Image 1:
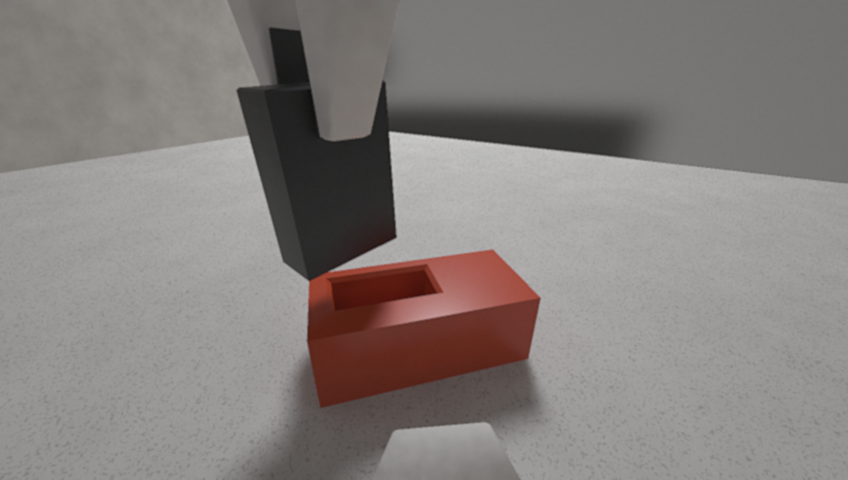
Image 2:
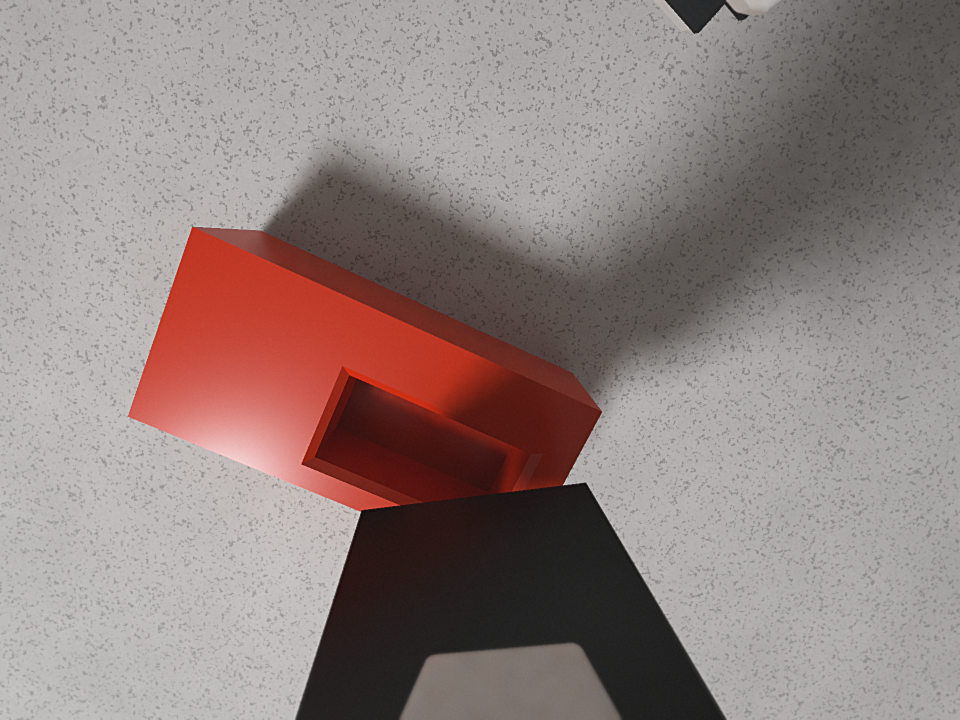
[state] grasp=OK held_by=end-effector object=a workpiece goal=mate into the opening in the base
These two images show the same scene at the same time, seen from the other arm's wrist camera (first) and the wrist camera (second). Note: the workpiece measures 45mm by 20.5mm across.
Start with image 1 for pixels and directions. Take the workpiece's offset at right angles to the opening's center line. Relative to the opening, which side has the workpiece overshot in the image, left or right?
Left

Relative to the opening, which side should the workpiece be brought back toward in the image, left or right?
Right

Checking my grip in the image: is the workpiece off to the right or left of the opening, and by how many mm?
Left, 16.3 mm

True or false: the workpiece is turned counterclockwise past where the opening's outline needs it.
True

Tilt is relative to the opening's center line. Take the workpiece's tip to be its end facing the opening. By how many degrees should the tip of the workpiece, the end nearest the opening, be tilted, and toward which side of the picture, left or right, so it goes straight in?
2° to the left

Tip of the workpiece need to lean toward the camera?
Yes
